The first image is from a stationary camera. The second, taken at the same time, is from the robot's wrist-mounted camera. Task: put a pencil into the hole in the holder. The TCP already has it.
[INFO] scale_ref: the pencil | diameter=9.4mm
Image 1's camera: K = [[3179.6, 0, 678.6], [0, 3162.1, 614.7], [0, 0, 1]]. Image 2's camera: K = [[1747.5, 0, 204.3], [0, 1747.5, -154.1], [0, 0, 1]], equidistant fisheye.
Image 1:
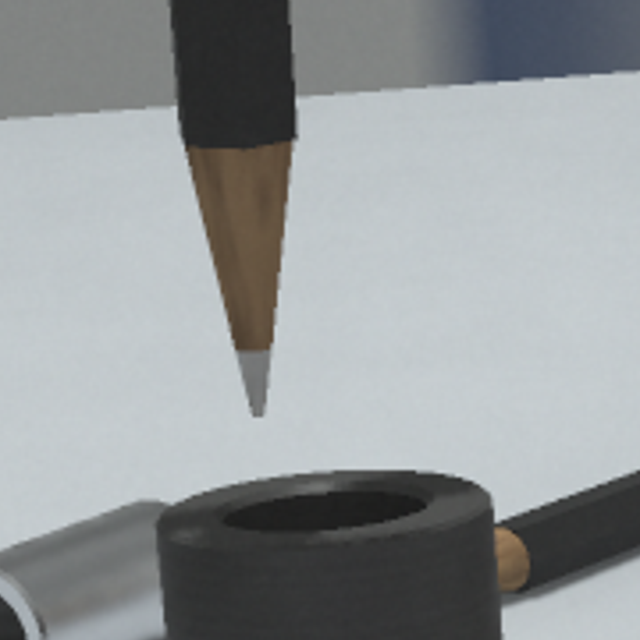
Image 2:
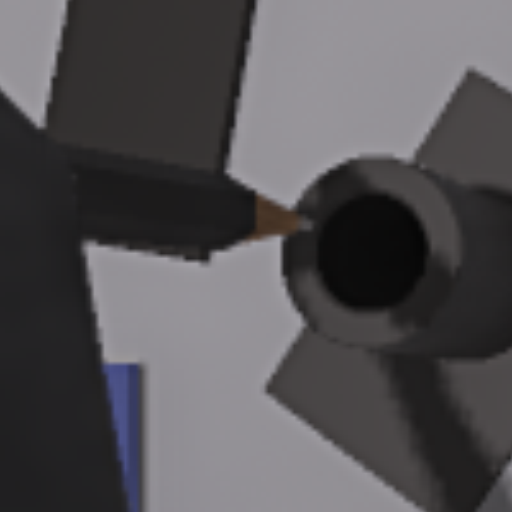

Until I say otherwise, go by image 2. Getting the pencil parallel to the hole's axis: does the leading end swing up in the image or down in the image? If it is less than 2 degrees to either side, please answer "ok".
down
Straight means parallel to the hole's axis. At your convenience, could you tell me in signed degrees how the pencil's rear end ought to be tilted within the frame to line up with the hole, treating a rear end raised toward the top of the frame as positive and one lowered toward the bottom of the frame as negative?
+4°
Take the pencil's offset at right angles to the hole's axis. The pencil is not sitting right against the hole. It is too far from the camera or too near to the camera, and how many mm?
Too far from the camera, by 5.5 mm.
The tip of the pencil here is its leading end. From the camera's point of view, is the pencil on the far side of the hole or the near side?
The far side
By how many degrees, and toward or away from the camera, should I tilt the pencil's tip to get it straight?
4 degrees, away from the camera.
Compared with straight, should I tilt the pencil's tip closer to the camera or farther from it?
Farther from the camera.
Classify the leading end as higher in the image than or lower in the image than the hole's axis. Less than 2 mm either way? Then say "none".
none
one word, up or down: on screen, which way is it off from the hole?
up
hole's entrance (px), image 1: (324,505)
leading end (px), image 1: (258,415)
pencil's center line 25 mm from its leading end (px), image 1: (234,86)
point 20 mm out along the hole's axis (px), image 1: (302,249)
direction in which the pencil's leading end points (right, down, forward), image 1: [0.02, 0.94, 0.34]
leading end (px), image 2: (310,224)
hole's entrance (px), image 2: (368,251)
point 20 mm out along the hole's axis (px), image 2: (308,235)
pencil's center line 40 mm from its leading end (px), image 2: (139,200)
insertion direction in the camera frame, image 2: [0.45, 0.31, 0.84]
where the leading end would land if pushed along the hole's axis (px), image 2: (335,231)
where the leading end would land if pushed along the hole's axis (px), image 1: (267,520)
